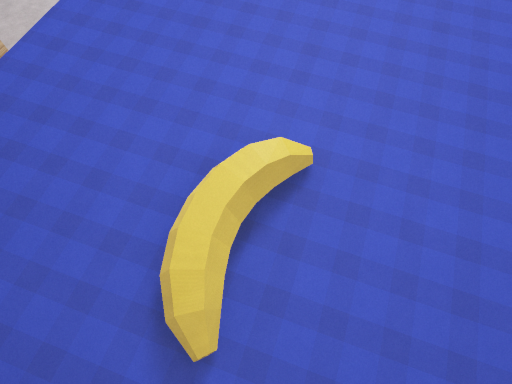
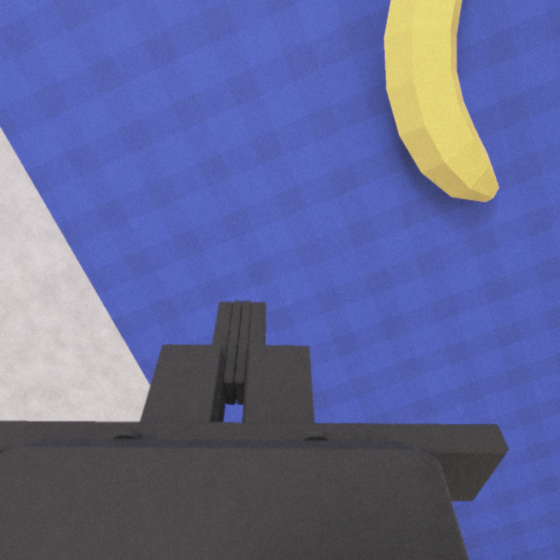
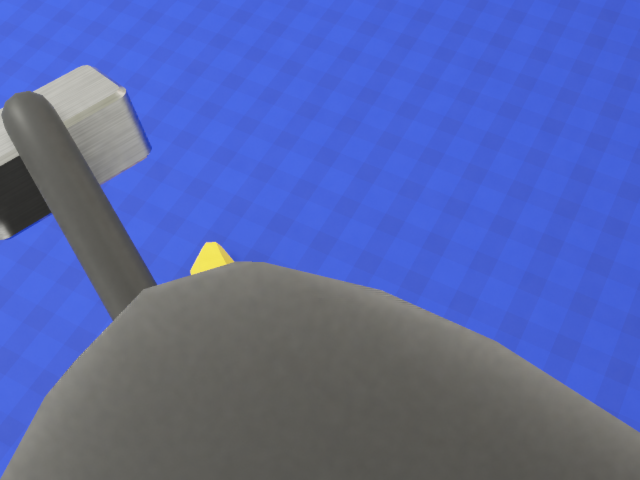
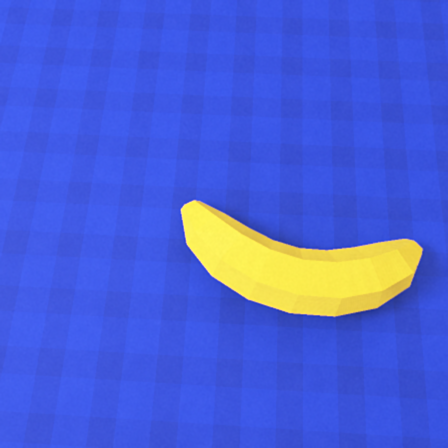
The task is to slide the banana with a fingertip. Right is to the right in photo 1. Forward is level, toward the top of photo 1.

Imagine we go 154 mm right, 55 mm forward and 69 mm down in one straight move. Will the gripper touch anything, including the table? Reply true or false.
false
